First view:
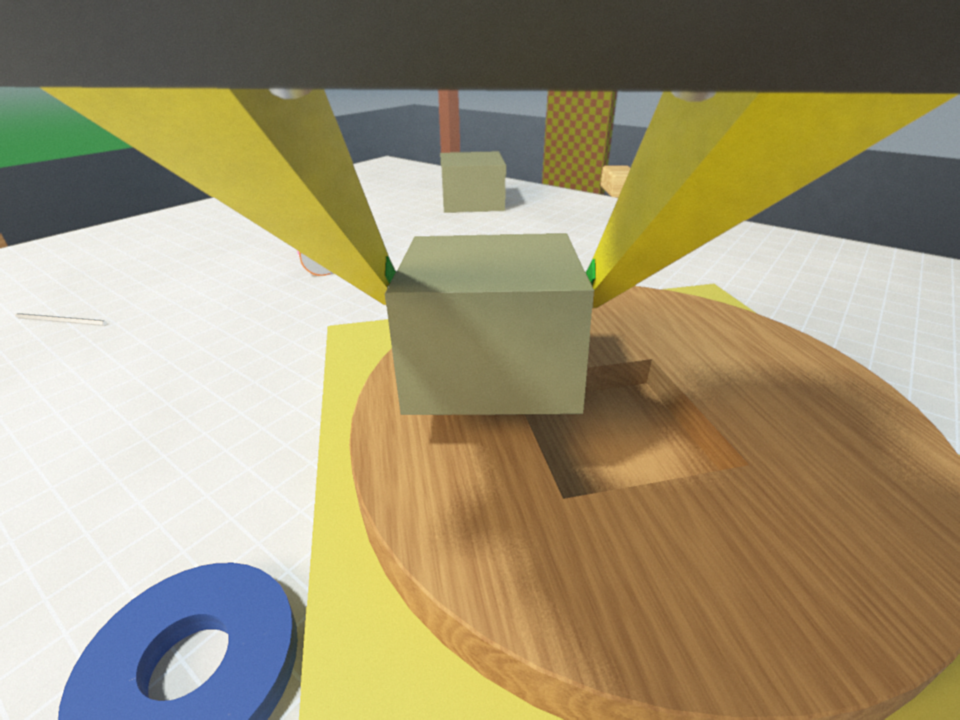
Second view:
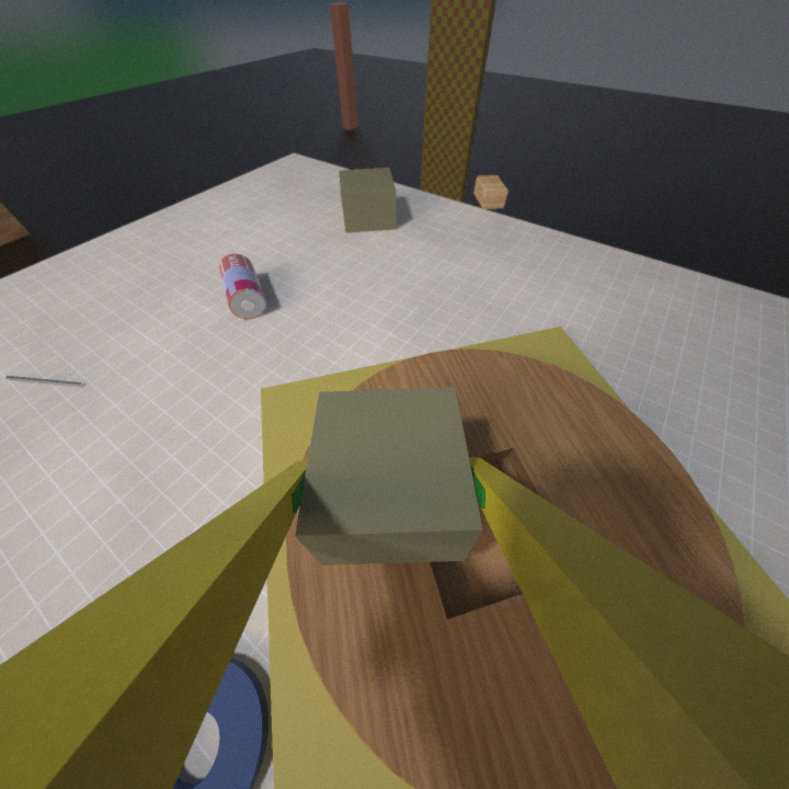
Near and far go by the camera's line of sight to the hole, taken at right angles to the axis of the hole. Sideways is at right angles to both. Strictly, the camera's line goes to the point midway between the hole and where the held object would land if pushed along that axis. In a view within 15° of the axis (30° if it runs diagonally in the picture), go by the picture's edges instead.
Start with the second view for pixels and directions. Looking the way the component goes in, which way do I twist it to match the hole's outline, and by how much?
Counterclockwise, 14°
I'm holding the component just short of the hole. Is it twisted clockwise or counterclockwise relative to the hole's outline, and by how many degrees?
Clockwise, 14 degrees.
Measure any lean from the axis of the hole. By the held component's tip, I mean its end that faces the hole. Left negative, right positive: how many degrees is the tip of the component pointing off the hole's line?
3°
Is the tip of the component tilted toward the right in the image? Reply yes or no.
yes
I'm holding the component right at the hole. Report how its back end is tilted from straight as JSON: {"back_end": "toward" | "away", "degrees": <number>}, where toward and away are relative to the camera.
{"back_end": "away", "degrees": 3}
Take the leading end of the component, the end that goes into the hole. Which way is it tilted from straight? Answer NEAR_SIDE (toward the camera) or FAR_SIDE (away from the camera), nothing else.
NEAR_SIDE
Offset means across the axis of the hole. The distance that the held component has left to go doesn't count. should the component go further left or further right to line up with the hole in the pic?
further right
